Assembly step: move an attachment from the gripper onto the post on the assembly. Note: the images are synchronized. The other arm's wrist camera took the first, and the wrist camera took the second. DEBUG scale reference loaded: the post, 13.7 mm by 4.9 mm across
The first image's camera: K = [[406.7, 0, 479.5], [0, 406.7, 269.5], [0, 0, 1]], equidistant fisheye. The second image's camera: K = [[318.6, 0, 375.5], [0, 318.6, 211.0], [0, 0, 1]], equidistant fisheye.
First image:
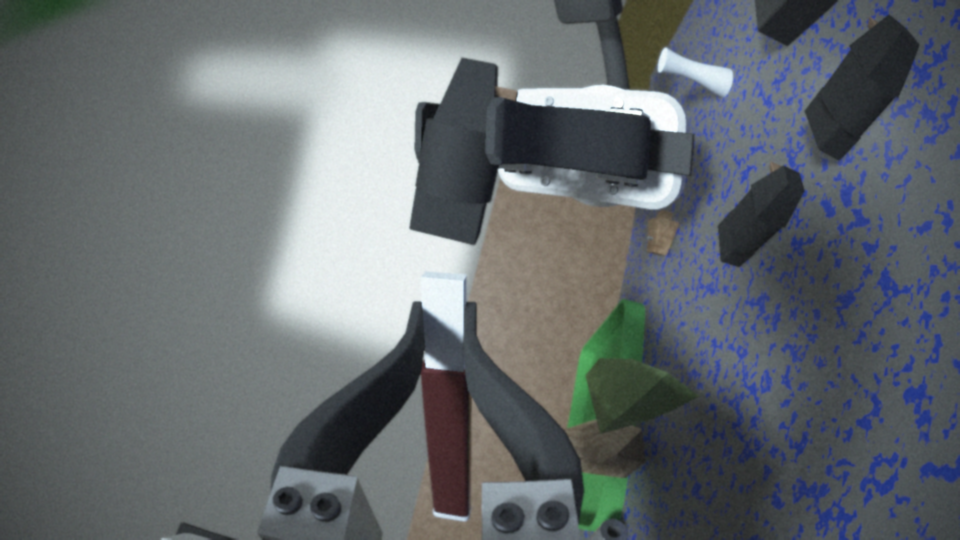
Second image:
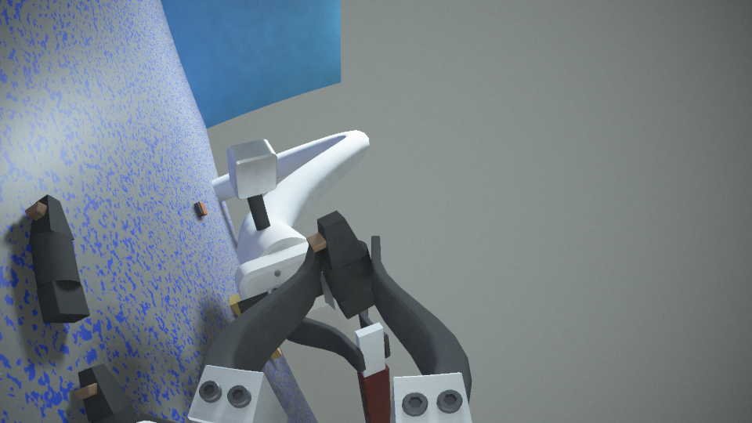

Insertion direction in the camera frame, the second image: [0.05, 0.91, 0.42]

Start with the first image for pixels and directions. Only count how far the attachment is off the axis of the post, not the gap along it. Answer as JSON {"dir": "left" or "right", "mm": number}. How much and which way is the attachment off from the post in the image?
{"dir": "right", "mm": 1}
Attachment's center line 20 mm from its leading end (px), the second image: (349,273)
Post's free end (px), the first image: (443,275)

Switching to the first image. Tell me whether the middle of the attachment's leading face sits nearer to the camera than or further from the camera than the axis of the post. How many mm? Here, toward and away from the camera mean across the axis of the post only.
4 mm nearer

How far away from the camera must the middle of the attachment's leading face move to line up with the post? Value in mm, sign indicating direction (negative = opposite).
4
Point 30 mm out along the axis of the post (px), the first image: (442,181)

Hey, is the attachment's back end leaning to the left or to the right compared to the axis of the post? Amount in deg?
11° right

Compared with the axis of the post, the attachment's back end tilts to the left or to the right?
Right
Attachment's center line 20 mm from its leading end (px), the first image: (458,165)
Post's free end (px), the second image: (369,329)

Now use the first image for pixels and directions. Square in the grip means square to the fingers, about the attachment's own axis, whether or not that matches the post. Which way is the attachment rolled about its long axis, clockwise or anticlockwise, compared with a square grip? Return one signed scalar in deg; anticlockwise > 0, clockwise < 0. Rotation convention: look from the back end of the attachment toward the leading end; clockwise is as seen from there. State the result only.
28
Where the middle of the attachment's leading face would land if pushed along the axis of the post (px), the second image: (363,326)

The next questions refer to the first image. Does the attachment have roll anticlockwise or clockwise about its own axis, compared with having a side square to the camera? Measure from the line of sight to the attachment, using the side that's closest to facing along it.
Clockwise
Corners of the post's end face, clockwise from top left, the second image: (354,331), (379,322), (383,327), (358,337)
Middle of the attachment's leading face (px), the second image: (360,303)
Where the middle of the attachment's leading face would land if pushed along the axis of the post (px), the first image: (445,281)
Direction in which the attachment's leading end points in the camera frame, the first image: [-0.21, 0.89, 0.40]
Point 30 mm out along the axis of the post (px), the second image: (364,283)

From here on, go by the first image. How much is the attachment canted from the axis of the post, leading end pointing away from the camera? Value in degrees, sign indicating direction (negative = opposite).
2

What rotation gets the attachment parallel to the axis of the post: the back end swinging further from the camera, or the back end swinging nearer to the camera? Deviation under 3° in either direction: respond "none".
none
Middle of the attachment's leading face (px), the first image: (445,232)

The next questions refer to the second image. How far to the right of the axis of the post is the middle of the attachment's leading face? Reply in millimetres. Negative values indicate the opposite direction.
-3

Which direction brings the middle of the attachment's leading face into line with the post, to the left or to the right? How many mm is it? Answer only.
3 mm right

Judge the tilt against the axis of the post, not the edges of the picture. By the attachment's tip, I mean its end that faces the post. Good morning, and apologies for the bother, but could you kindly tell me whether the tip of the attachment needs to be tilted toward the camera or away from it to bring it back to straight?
Toward

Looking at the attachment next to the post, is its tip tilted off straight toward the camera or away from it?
Its tip is tilted off away from the camera.
